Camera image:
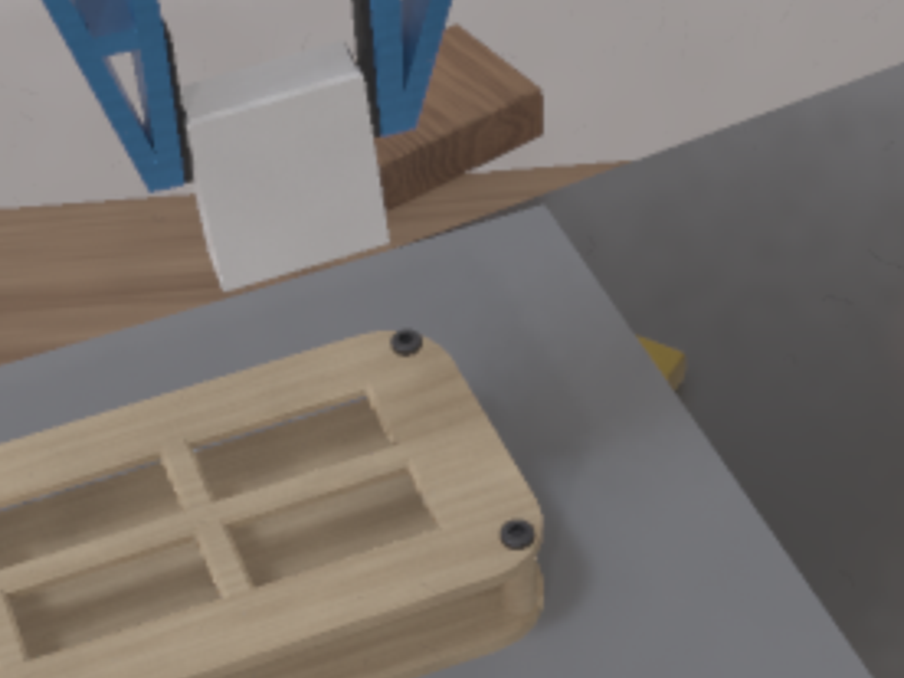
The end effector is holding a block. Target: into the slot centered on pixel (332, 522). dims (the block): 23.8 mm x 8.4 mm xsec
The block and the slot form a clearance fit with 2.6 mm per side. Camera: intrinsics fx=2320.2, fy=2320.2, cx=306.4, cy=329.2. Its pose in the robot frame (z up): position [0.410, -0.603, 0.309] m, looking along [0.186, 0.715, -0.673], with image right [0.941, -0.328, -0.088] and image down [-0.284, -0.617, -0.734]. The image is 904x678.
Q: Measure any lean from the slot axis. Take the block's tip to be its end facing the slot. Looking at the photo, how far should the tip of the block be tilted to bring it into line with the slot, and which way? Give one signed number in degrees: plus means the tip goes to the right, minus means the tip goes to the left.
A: -3°

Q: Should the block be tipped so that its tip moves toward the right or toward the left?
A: Its tip should move toward the left.

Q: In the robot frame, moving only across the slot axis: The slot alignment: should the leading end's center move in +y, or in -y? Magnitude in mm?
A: -y, 9 mm

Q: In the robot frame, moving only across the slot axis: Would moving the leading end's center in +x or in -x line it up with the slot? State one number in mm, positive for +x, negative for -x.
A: -2

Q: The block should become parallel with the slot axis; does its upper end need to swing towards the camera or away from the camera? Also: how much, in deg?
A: Away, 1°

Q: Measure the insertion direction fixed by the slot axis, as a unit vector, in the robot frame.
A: [0.00, 0.00, -1.00]

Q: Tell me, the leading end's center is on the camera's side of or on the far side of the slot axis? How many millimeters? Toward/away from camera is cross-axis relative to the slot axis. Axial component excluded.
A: Far side, 9 mm

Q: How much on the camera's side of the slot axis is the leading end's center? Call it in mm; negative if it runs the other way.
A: -9

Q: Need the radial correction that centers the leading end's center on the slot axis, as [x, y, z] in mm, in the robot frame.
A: [-2.4, -9.2, 0.0]

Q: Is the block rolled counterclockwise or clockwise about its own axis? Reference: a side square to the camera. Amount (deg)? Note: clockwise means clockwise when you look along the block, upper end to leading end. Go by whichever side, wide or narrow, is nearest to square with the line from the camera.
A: Counterclockwise, 8°

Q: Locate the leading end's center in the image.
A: (299, 251)

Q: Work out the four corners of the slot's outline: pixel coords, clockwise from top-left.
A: (225, 520), (406, 463), (440, 523), (253, 583)

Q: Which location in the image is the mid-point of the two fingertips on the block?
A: (279, 150)

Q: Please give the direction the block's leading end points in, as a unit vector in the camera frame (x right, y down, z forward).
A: [0.14, 0.71, 0.69]

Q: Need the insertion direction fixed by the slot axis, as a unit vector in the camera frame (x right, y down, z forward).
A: [0.09, 0.73, 0.67]

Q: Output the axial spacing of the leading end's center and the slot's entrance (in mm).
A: 45 mm

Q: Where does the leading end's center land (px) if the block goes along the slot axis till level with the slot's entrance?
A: (326, 476)

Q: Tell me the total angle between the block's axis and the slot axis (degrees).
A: 3°
